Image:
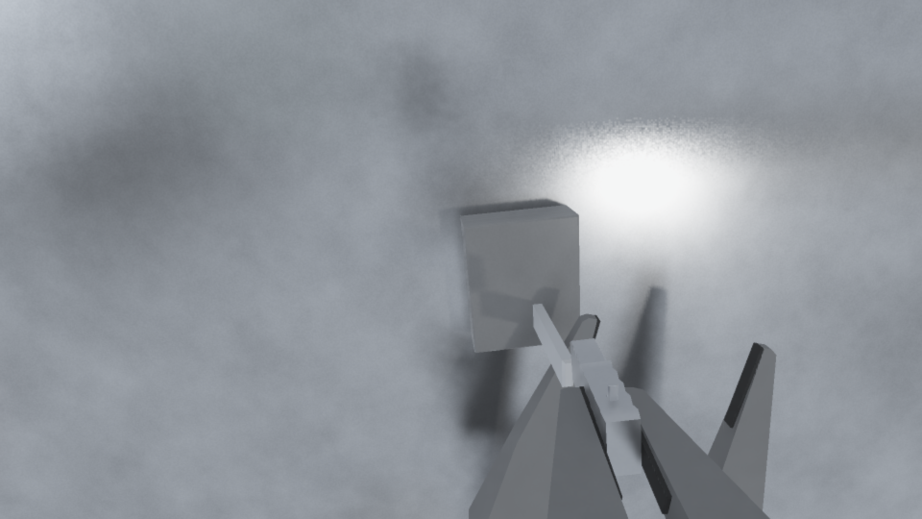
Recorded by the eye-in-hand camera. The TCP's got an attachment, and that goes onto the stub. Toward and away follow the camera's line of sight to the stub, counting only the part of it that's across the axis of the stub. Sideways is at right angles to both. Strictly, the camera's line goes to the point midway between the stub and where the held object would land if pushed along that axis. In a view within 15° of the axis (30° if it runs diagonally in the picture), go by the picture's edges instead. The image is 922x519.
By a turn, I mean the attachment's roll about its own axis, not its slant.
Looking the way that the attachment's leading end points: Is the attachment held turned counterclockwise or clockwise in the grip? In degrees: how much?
Counterclockwise, 7.5°
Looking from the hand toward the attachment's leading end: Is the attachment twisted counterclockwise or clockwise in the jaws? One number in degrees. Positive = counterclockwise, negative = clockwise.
7.5
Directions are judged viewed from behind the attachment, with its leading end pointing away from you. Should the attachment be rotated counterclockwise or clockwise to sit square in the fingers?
Clockwise
